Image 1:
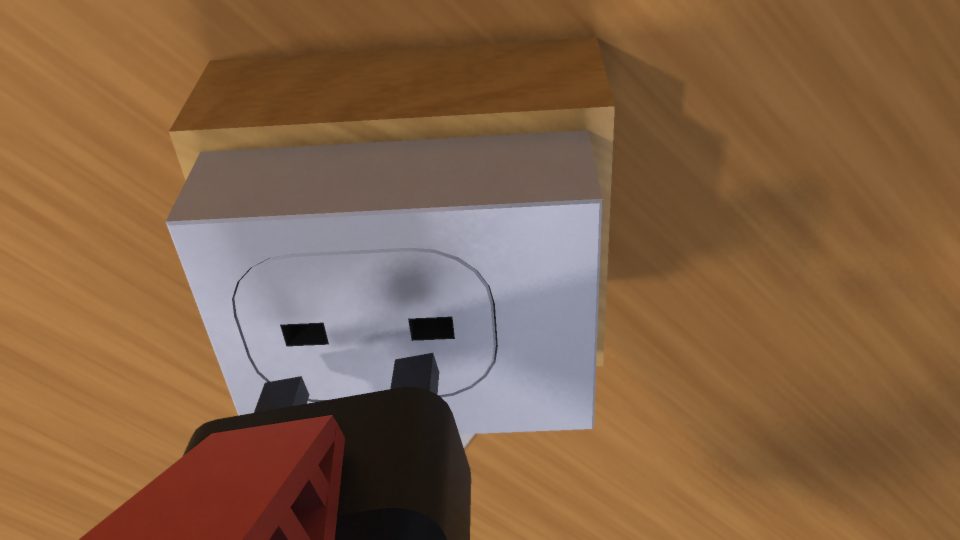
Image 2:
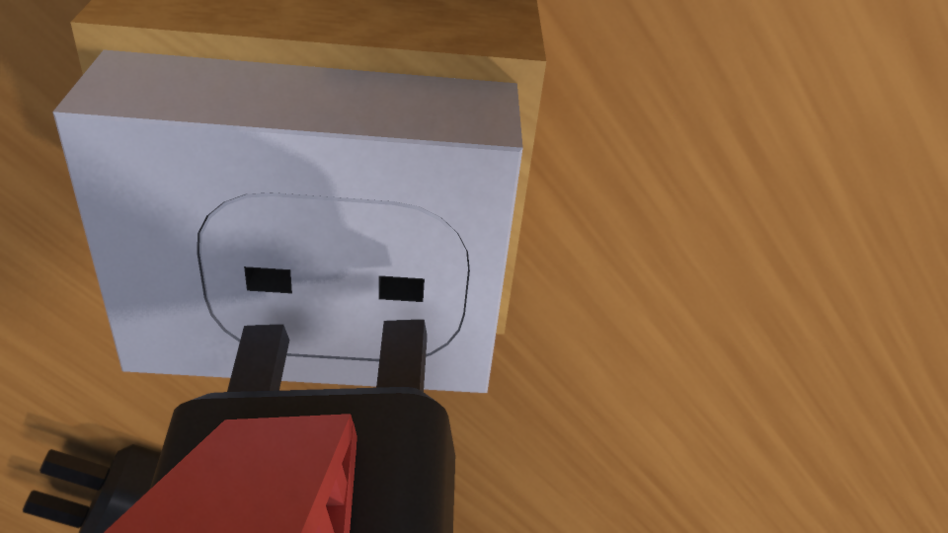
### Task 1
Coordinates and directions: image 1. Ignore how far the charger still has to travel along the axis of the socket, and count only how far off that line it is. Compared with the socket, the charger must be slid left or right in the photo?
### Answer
Right

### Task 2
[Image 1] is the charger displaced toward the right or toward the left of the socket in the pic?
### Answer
toward the left

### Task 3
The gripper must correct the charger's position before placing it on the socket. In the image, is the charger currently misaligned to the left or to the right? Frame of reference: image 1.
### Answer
To the left

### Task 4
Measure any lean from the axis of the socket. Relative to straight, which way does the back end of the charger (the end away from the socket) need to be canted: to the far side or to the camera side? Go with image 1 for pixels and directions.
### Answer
Far side

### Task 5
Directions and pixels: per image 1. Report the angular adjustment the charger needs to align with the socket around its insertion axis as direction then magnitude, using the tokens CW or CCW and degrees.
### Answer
CW 9

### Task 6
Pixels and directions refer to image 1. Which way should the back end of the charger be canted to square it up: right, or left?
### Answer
It should be canted right.

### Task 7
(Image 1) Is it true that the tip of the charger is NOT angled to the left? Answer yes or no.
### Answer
yes

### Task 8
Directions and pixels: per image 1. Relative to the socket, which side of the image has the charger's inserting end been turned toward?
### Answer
Right
